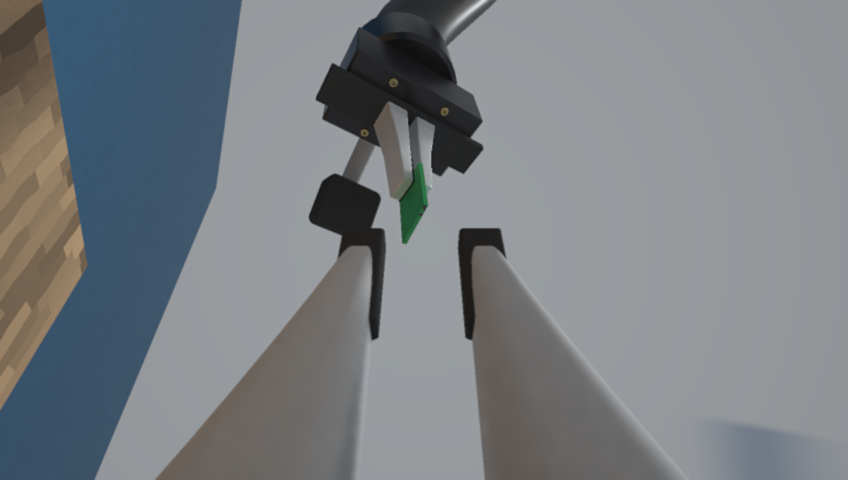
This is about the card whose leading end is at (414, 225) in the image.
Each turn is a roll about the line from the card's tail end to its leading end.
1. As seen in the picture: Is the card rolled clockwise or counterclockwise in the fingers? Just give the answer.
counterclockwise
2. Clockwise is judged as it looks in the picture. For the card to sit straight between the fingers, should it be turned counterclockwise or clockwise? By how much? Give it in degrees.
clockwise, 8 degrees
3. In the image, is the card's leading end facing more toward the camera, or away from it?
toward
